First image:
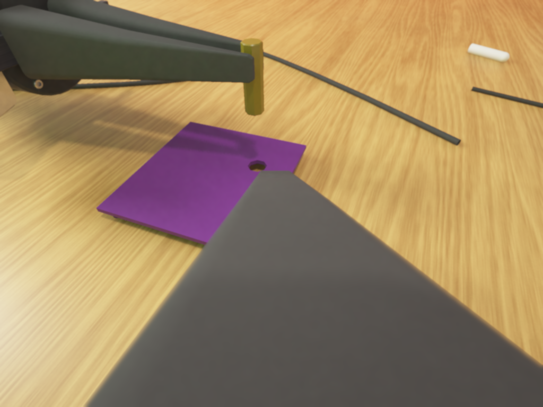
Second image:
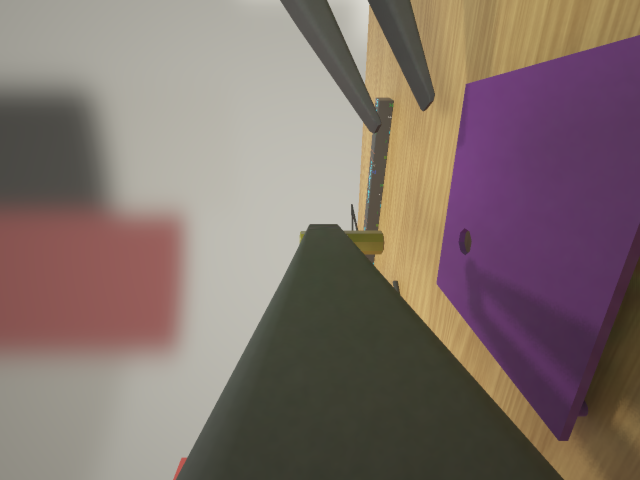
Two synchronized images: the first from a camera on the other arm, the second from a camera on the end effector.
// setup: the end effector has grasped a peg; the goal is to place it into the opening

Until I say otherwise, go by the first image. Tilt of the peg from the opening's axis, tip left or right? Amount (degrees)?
0°
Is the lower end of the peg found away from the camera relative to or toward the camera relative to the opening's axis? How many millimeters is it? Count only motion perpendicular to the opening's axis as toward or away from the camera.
0 mm
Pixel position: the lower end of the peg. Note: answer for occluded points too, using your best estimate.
(254,111)
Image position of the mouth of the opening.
(257,165)
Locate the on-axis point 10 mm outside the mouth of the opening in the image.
(256,151)
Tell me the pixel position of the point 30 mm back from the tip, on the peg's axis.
(251,48)
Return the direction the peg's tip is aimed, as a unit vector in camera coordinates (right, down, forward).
[0.00, 0.72, 0.70]
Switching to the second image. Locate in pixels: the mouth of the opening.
(464,241)
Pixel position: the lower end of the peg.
(381,242)
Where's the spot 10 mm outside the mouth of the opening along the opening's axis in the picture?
(440,241)
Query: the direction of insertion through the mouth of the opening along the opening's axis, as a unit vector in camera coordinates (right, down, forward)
[1.00, 0.00, 0.02]
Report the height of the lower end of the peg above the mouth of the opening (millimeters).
34 mm
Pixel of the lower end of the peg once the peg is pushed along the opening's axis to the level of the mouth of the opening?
(465,242)
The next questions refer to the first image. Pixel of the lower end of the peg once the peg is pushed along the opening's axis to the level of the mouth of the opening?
(256,165)
